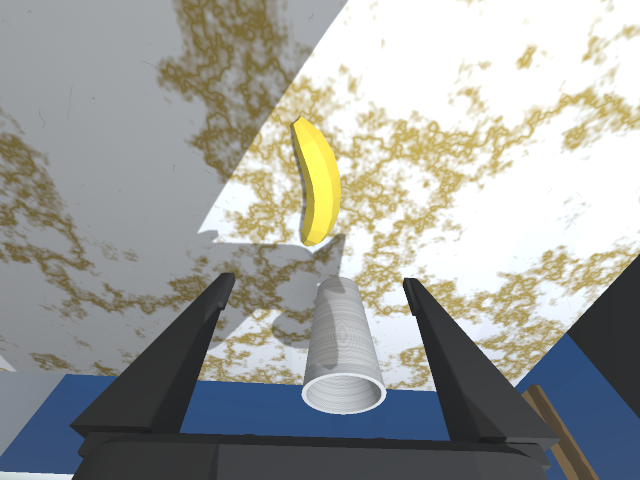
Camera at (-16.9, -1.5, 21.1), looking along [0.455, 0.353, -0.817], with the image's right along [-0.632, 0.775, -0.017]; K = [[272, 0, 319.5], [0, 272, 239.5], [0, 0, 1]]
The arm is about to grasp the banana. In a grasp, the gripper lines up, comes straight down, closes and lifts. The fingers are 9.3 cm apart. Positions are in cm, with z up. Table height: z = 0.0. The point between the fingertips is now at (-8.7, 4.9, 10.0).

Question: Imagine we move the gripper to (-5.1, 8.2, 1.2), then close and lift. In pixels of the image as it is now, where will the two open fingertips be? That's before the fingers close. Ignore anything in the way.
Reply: (274, 249) and (375, 252)

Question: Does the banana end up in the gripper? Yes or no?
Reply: No
